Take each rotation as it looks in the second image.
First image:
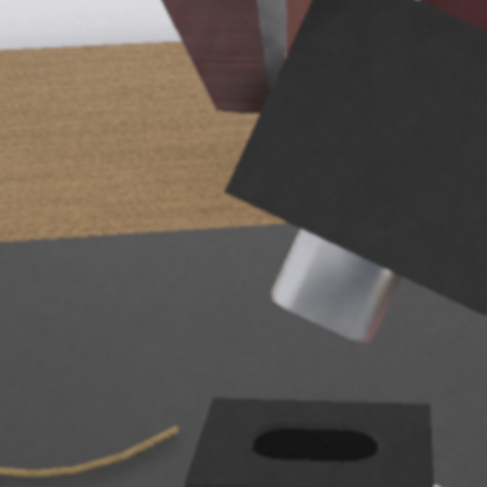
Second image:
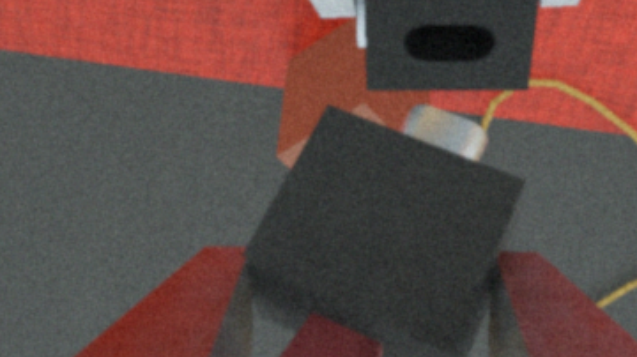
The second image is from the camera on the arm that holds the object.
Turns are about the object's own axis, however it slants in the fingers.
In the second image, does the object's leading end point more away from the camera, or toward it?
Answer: Away
